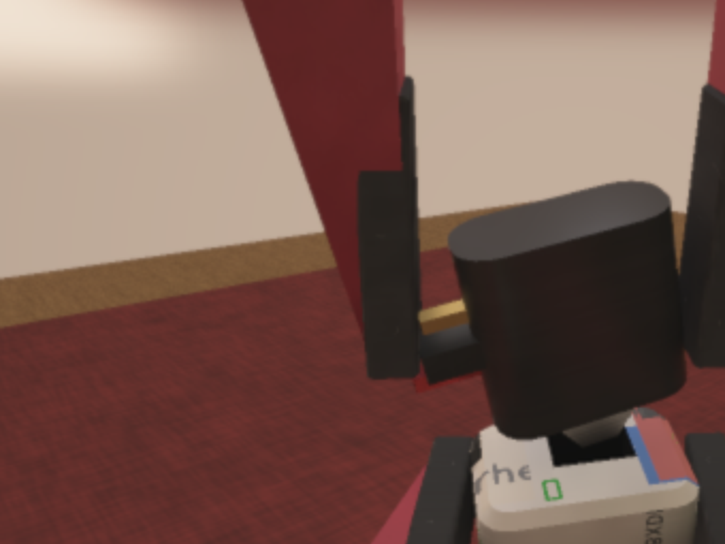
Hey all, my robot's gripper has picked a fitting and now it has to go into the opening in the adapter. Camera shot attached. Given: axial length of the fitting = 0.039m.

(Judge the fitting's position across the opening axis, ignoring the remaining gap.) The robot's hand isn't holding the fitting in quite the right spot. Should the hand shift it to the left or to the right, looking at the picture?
It should shift it to the left.
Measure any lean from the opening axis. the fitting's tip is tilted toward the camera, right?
no
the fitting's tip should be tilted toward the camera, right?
yes
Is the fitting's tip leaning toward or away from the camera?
It's leaning away from the camera.
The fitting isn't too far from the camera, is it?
Yes, it is.
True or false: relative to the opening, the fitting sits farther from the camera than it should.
True
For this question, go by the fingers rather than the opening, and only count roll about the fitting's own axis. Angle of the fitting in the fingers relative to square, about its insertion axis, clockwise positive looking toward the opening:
-9°
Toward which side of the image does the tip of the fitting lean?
Right
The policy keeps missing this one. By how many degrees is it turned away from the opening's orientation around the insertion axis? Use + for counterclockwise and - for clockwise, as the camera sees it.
6°
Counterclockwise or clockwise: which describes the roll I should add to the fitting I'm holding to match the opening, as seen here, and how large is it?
Clockwise, 6°.
